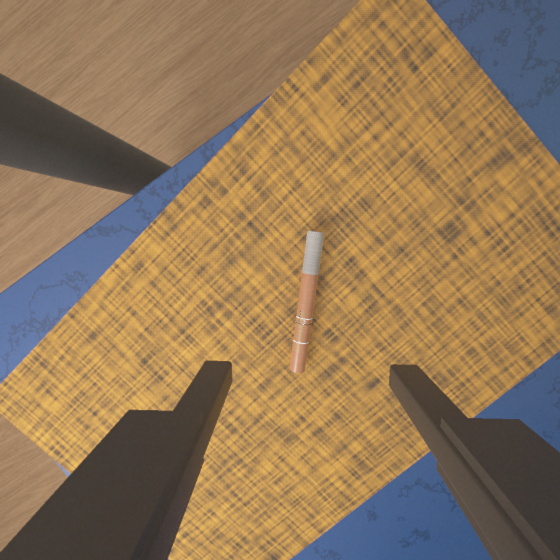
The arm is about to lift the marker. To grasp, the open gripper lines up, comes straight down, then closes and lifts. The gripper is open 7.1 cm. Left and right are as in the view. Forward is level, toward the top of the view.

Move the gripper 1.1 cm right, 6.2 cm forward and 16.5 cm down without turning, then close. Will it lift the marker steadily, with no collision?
Yes.

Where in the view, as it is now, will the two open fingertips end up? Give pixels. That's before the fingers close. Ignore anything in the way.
(273, 233) and (347, 233)
